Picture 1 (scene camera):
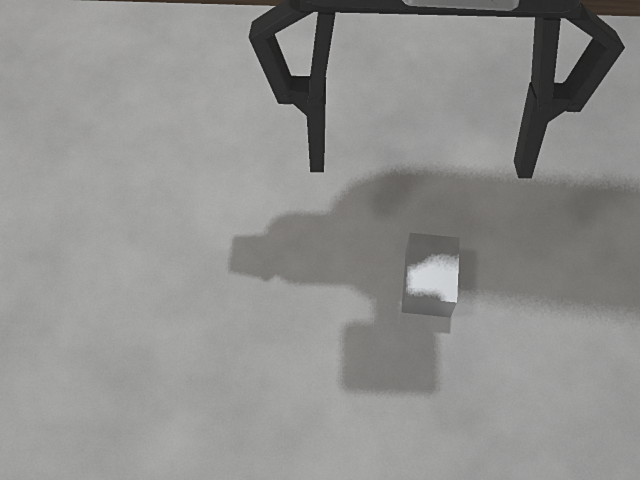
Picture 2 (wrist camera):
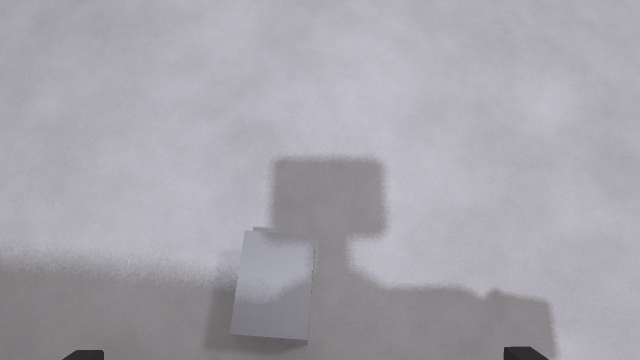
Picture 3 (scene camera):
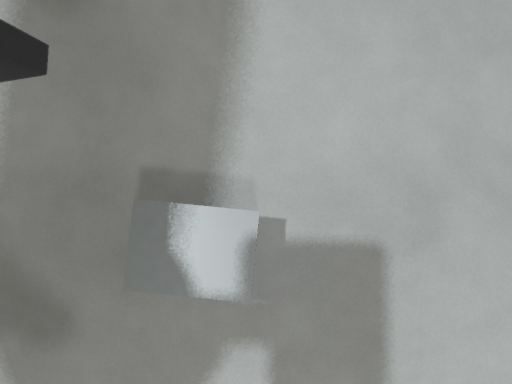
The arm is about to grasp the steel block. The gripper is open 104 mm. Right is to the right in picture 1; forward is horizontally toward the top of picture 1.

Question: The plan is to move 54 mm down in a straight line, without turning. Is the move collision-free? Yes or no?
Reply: Yes
